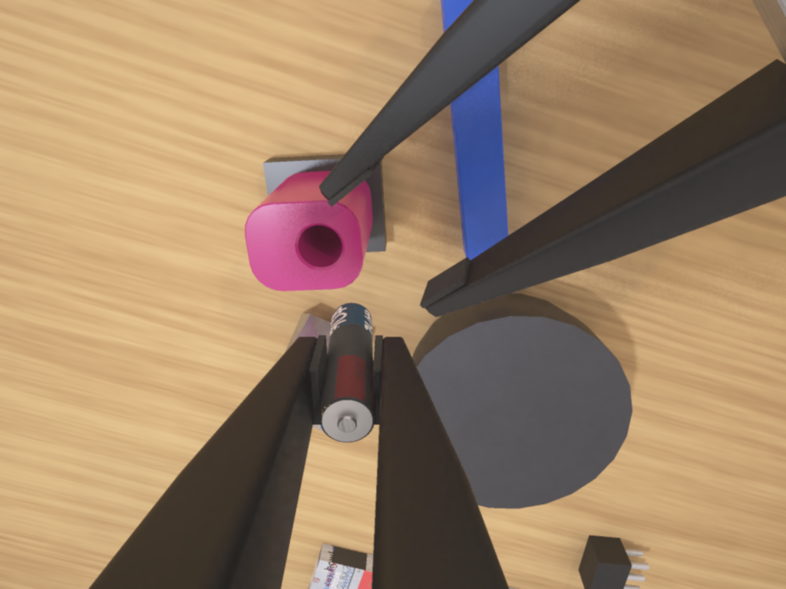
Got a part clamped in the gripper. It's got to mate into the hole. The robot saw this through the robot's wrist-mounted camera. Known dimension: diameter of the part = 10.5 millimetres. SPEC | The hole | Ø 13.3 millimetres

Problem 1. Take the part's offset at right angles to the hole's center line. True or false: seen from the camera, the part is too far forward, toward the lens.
False
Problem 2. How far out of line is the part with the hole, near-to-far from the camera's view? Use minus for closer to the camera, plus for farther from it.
+7 mm
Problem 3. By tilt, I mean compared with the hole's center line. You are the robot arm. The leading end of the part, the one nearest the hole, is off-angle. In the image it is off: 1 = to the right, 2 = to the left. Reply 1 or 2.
2
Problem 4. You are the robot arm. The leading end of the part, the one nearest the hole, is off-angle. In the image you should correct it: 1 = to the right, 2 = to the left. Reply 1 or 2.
1
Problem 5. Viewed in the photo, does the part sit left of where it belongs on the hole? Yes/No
No
